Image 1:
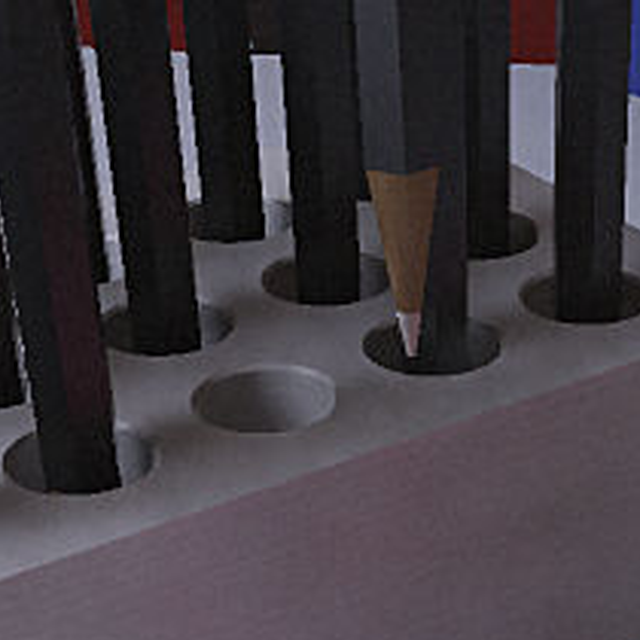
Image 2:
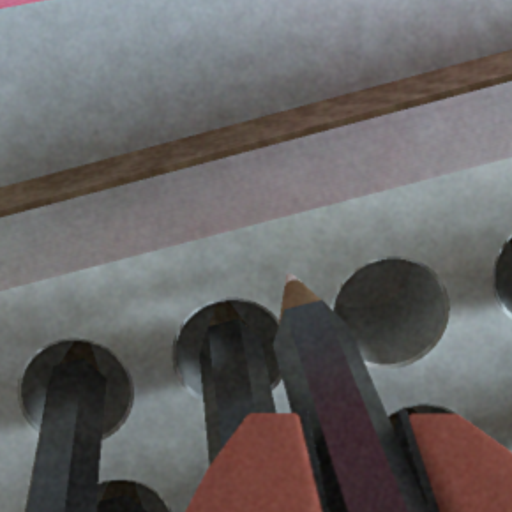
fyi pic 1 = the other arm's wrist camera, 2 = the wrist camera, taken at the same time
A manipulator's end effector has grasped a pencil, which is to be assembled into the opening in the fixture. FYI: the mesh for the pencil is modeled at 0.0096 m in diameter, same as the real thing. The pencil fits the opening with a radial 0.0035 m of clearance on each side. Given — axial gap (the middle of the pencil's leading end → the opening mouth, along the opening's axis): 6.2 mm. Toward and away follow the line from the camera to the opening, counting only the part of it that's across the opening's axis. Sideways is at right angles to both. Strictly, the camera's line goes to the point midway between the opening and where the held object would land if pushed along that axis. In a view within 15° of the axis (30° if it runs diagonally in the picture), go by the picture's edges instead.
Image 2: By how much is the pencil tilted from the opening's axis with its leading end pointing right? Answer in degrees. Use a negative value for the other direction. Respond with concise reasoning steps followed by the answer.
Leading end at (289, 276)
50 mm back along its center line: (343, 428)
If it were straight, that would be at (336, 426)
The difference has a component of 5.6 px right
At about 9.65 px/mm, that's 5.6 / 9.65 = 0.6 mm
Its rear end leans asin(0.6 / 50) = 1° that way, so its leading end points left
Answer: -1
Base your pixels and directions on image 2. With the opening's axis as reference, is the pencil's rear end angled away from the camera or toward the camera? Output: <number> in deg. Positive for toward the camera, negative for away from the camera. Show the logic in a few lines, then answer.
If it were straight, the pencil would be seen about 19° from end-on
It's seen about 20° from end-on
Its rear end leans 20 - 19 = 1° away from the camera, so its leading end points toward the camera
Answer: -1
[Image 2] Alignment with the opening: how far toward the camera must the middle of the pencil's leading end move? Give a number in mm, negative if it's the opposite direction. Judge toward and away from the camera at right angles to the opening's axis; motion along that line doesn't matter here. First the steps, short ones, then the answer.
Image 2: leading end at (289, 276), opening at (389, 313)
Image 1: leading end at (411, 355), opening at (265, 397)
Let g be the gap along the axis, d the offset away from image 2's camera, and s the offset to the right in image 2
s ≈ -11.1 mm
In image 2 it looks -10.9 mm out along the axis: 0.38 g + 0.92 d + 0.07 s = -10.9
In image 1 it looks 3.8 mm out along the axis: 0.89 g + 0.36 d - 0.28 s = 3.8
Solving: g = 6.3 mm, d = -13.6 mm
Answer: -13.6
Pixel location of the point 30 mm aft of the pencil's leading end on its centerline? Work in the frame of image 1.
(398, 92)
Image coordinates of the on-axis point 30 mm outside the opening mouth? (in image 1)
(244, 144)
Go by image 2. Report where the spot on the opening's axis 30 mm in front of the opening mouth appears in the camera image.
(430, 395)
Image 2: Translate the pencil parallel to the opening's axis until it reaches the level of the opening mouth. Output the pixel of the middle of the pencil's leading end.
(285, 262)
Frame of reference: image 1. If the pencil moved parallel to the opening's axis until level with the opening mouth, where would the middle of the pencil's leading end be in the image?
(413, 404)
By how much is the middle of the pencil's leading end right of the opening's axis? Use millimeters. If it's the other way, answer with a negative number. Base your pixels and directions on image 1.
17.2
